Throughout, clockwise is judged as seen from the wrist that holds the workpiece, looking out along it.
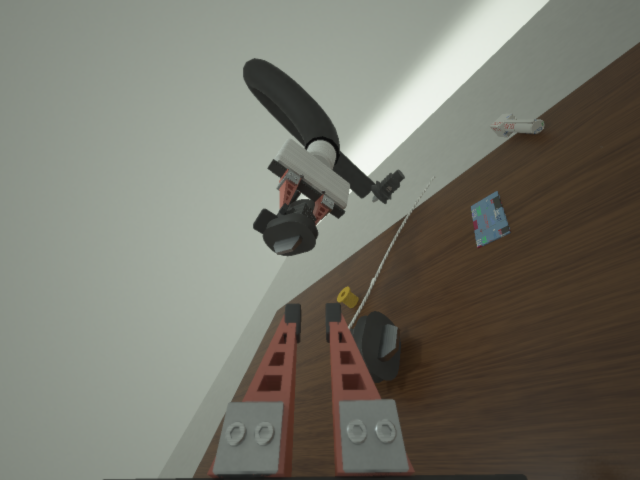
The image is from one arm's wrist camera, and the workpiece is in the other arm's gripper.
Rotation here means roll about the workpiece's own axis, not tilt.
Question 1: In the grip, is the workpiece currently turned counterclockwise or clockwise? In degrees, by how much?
25° counterclockwise
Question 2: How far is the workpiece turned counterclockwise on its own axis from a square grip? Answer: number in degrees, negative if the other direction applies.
+25
